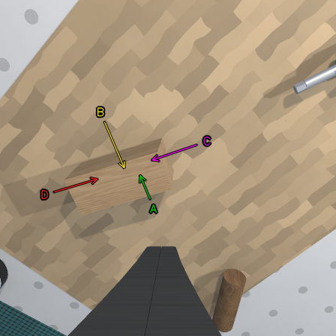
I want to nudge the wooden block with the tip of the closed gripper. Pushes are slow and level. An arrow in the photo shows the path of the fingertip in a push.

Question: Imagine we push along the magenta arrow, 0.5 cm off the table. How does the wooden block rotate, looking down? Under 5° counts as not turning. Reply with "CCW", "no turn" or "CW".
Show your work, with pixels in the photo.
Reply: The push goes from (196, 144) to (152, 160).
In the photo, it goes mostly left.
The center of mass is at (123, 175). Projected to the push's height, it's at (126, 168).
The push's line passes through the center of mass.
Pushing left, through the center of mass, slides it with almost no turn.
Answer: no turn
